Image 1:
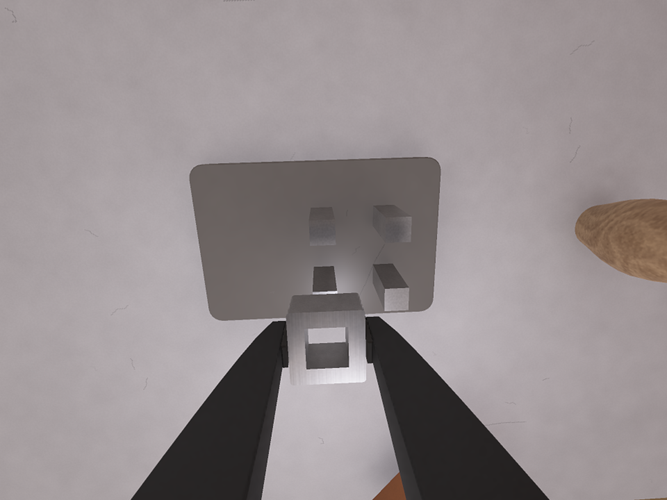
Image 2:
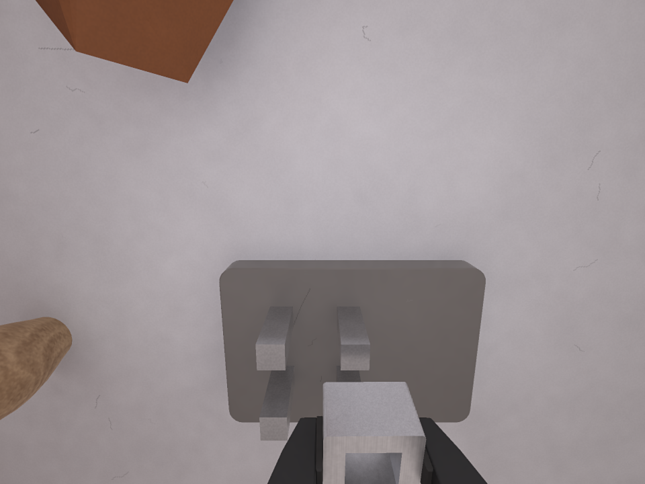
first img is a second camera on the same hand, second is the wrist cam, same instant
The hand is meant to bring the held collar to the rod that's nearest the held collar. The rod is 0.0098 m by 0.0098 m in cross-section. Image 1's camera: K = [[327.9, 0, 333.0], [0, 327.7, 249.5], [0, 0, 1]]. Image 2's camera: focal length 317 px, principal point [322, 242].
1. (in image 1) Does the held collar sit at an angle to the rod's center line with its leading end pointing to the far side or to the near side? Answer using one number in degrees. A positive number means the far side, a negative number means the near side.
6

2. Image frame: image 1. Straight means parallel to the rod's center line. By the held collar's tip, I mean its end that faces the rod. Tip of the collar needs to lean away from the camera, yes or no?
No

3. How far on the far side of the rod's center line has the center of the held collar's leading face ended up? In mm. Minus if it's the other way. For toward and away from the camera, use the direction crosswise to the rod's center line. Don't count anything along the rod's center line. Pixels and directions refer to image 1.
-2.5

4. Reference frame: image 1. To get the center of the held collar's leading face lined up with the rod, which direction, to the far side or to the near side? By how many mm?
Far side, 2.5 mm

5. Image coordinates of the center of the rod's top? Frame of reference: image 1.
[325, 302]

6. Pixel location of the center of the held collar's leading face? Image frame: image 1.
[326, 325]

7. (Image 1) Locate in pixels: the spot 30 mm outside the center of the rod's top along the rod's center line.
[326, 344]

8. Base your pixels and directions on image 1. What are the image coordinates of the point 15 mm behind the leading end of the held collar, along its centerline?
[326, 346]

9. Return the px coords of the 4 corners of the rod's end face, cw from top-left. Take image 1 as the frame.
[312, 292], [337, 291], [337, 313], [313, 314]

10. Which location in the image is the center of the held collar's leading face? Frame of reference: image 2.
[363, 413]

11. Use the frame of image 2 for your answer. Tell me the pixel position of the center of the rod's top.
[355, 357]

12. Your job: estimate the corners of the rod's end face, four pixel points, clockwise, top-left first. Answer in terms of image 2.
[341, 344], [370, 344], [369, 370], [340, 370]

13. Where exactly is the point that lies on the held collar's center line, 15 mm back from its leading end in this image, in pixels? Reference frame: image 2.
[371, 468]

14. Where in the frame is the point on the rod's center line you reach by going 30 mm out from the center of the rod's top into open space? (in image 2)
[367, 427]

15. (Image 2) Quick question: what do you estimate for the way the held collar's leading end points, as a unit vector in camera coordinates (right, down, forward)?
[-0.01, -0.32, 0.95]

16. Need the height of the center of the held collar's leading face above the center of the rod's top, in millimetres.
22.6 mm

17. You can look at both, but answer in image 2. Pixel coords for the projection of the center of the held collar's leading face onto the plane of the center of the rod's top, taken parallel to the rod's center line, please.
[354, 364]

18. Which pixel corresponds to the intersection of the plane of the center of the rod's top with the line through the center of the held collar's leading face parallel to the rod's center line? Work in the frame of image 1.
[325, 297]

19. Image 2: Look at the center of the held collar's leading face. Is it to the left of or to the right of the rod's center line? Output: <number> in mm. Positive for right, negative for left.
-0.5
